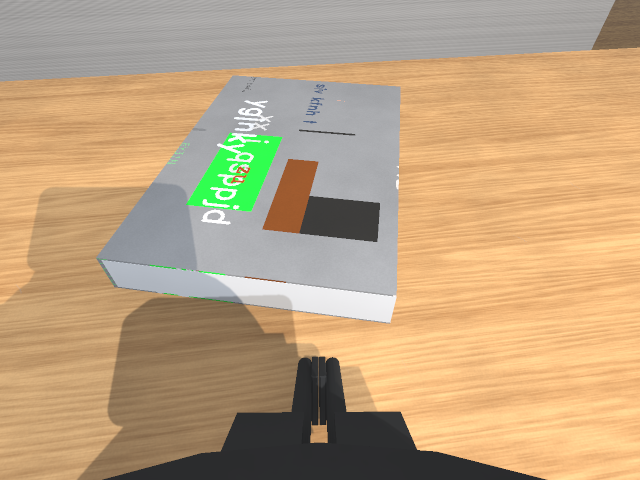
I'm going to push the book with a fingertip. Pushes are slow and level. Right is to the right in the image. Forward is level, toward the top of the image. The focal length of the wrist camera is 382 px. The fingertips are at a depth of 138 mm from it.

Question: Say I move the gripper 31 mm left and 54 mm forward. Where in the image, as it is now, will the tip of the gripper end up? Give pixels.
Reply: (252, 264)

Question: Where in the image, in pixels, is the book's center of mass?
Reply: (289, 164)

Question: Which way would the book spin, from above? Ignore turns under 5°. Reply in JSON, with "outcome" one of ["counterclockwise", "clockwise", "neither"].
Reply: {"outcome": "clockwise"}
